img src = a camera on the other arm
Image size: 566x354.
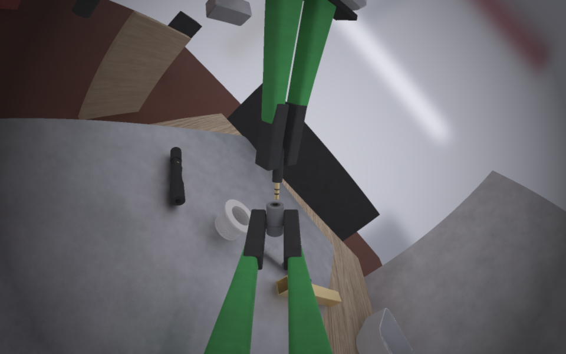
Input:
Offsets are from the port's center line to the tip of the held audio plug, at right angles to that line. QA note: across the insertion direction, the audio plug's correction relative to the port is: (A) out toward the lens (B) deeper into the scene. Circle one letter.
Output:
A
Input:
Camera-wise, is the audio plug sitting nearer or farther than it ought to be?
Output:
farther
